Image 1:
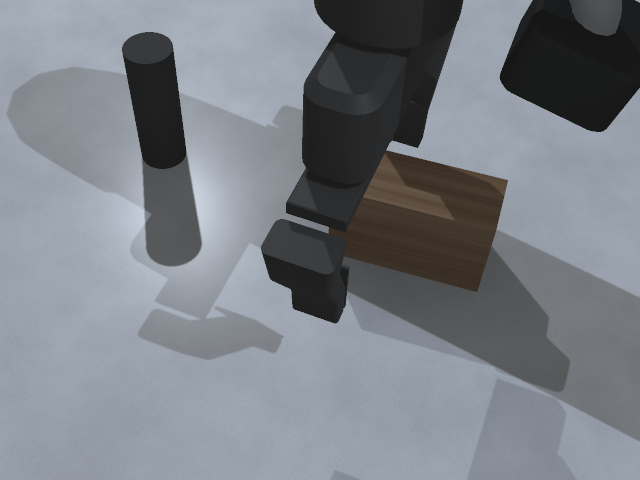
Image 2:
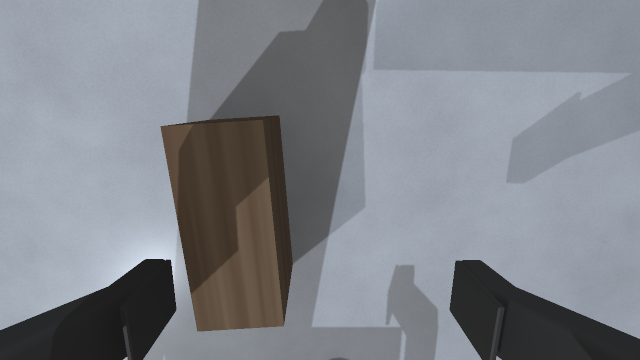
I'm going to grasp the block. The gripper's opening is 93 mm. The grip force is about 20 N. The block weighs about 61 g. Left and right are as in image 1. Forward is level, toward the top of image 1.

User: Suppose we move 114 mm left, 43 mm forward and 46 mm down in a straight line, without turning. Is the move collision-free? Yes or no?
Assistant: No
